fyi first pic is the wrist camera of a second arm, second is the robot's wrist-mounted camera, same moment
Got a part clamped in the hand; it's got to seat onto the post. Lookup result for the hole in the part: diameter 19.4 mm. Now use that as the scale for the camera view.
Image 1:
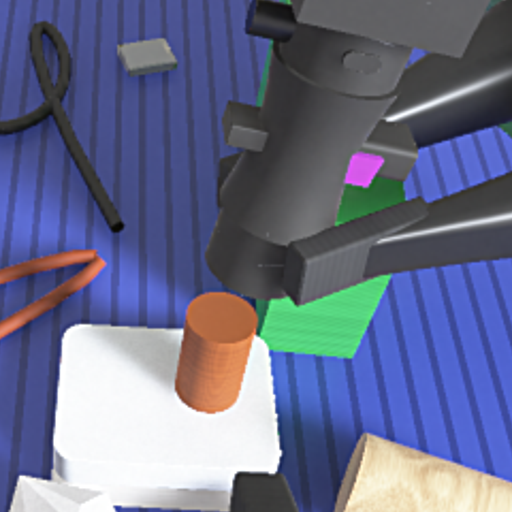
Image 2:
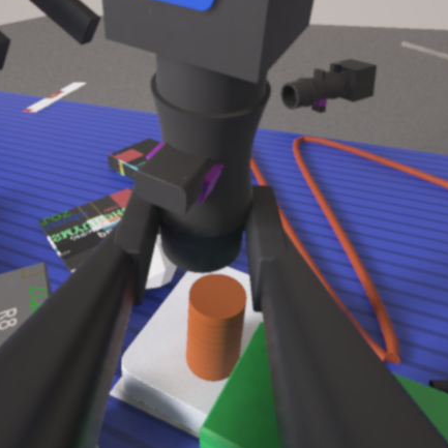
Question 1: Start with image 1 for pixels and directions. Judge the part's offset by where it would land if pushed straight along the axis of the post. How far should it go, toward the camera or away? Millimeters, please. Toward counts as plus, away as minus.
-4.2 mm

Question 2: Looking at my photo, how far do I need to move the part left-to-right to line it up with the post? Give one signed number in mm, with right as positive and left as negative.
-4.7 mm

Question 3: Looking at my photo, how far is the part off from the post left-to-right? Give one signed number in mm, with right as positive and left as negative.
+4.7 mm

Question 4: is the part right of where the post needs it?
yes

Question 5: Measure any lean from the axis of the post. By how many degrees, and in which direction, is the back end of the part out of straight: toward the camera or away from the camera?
6°, away from the camera

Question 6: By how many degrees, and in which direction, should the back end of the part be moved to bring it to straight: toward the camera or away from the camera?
6°, toward the camera

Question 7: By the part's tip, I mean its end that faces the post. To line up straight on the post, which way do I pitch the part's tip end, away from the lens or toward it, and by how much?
Away from the lens, 6°

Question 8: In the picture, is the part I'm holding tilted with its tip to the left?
Yes
